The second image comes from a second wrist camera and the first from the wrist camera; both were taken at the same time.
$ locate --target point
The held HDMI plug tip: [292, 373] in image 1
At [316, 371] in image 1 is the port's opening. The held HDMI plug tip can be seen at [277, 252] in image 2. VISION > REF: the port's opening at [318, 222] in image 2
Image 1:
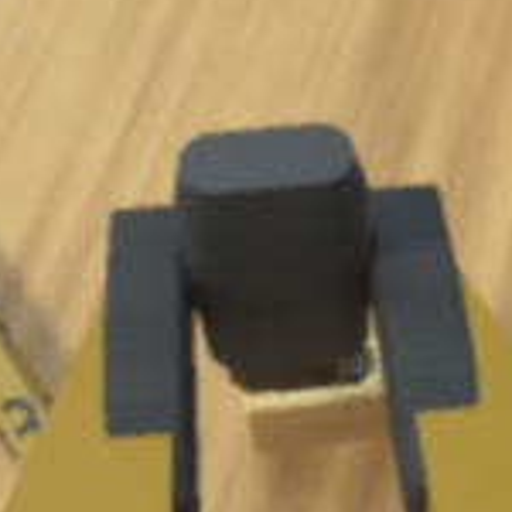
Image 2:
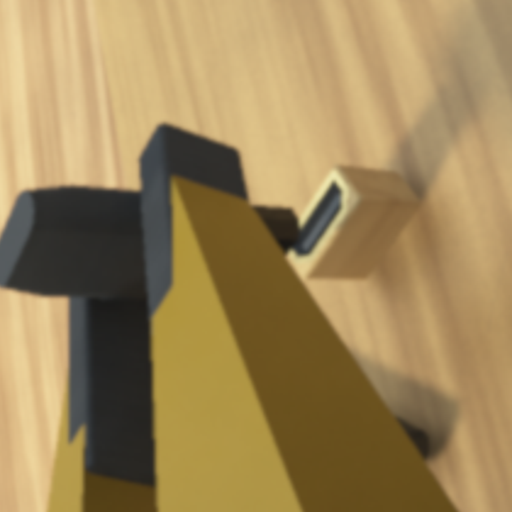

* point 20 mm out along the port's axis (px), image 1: [312, 294]
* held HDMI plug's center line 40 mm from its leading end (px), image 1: [267, 171]
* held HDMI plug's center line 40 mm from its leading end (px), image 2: [27, 240]
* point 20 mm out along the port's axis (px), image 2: [215, 216]
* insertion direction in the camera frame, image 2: [0.77, 0.06, 0.63]
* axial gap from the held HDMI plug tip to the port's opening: 9 mm
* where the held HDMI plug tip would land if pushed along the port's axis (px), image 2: [321, 253]
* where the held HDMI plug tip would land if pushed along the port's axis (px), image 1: [295, 404]
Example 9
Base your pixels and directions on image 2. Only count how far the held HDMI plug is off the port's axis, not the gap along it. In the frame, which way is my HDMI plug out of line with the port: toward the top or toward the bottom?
bottom
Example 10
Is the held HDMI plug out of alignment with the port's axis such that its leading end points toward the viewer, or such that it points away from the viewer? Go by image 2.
toward
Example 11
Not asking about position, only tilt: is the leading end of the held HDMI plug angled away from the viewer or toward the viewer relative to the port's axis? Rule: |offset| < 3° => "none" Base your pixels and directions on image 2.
none
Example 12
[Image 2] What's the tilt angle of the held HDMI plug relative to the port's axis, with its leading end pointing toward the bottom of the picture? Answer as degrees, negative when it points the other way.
0
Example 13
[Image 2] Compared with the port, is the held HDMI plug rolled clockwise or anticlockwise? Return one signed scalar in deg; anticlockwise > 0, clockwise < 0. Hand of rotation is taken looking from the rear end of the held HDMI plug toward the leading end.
-2
